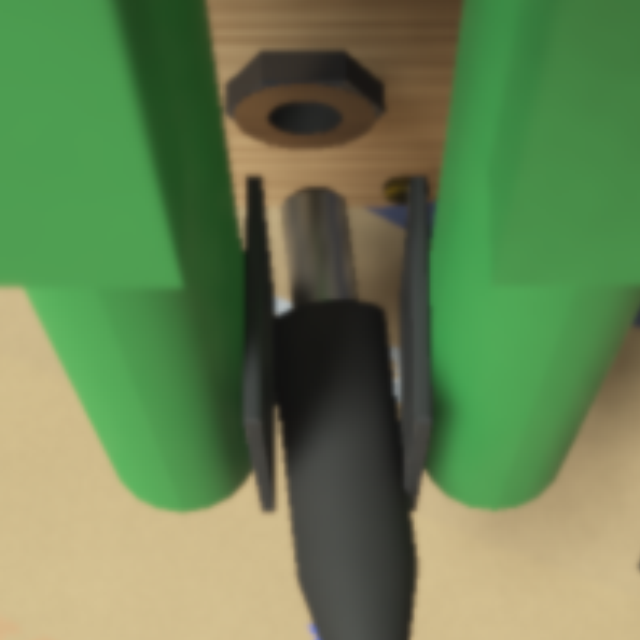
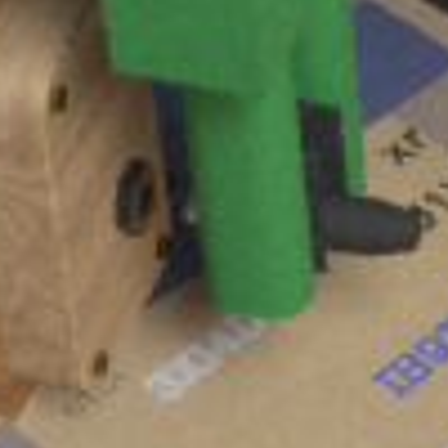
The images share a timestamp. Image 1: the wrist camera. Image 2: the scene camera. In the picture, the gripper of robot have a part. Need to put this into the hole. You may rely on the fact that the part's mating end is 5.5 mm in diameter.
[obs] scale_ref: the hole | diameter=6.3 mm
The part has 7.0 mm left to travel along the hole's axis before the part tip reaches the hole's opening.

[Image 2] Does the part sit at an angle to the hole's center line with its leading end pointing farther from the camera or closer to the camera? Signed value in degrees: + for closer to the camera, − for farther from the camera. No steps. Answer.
4

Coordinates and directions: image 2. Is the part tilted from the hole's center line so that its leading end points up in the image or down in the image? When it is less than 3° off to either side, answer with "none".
Down

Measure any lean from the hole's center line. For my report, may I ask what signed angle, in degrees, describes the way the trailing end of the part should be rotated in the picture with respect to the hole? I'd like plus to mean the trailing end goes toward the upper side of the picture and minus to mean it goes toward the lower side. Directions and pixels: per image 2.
-4°
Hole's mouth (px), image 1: [304, 117]
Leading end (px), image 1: [312, 196]
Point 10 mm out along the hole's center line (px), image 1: [305, 229]
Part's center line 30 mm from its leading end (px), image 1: [355, 548]
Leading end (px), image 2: [185, 205]
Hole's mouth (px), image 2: [144, 199]
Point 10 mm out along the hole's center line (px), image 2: [201, 211]
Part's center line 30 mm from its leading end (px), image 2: [363, 226]
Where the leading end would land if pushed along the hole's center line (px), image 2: [146, 197]
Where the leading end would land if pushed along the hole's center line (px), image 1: [311, 118]
